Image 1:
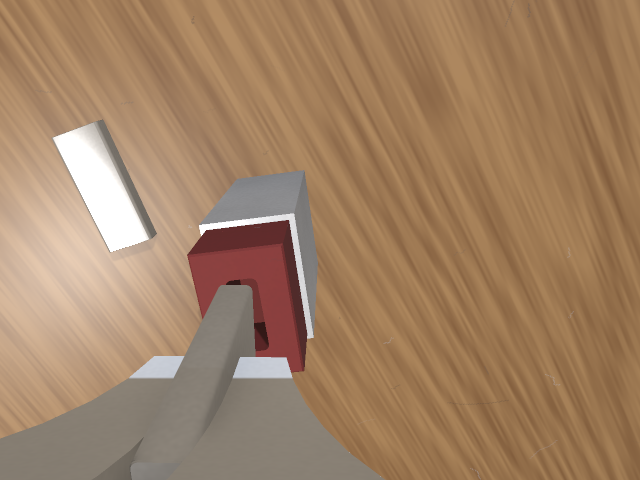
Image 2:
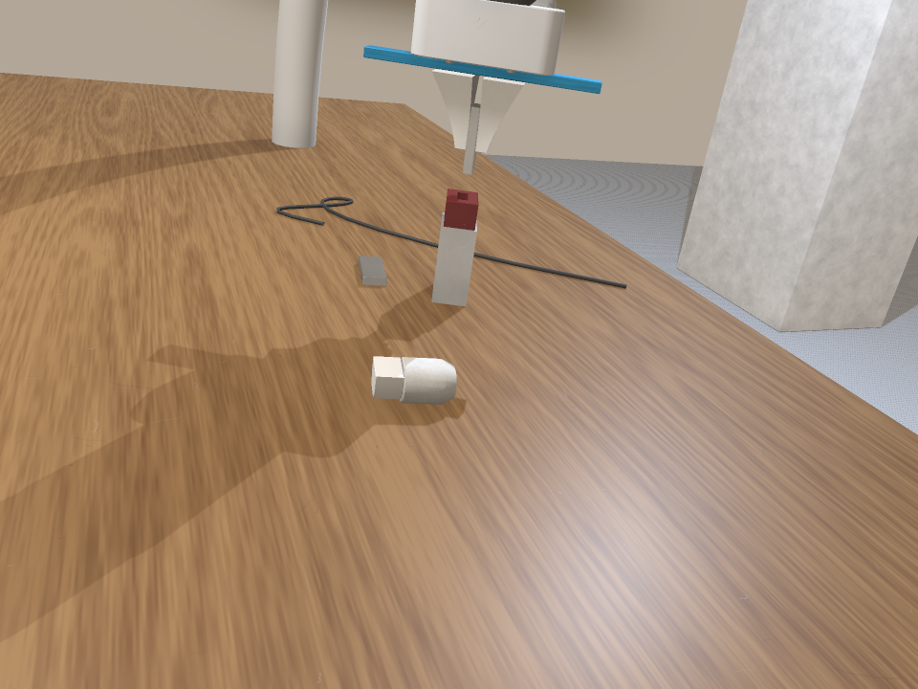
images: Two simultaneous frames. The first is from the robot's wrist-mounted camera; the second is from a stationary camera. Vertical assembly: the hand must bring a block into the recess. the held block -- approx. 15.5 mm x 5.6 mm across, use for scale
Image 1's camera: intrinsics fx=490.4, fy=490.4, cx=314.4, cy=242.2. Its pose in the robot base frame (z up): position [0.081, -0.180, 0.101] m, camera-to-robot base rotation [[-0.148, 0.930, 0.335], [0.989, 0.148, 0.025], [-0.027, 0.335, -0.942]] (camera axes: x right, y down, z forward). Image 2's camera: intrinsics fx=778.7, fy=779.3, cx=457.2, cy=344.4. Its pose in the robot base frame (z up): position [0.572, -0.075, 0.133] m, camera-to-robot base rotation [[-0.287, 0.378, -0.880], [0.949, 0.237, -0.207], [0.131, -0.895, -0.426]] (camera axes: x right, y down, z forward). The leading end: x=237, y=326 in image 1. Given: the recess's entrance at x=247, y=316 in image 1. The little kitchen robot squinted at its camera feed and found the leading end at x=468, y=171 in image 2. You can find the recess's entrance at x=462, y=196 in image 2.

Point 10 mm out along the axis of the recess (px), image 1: x=239, y=342
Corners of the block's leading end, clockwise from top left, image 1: x=217, y=284, x=252, y=284, x=256, y=366, x=224, y=365
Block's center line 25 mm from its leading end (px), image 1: x=201, y=429
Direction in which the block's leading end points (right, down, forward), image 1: [0.03, -0.34, 0.94]
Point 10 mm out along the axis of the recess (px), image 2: x=465, y=179
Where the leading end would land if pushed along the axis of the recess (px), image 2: x=465, y=194
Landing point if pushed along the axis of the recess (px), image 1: x=250, y=291
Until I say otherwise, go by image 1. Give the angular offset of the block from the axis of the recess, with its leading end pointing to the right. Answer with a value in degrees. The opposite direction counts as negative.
0
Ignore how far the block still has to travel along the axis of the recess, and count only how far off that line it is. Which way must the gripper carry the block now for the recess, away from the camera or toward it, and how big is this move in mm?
Away from the camera, 5.5 mm.
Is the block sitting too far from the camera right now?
No
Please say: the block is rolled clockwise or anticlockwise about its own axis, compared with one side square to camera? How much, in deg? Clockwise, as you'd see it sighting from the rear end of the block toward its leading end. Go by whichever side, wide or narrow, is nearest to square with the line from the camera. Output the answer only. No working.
Anticlockwise, 20 degrees
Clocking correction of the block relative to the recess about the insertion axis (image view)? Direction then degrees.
CCW 8 deg
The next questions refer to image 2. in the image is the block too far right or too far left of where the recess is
too far right
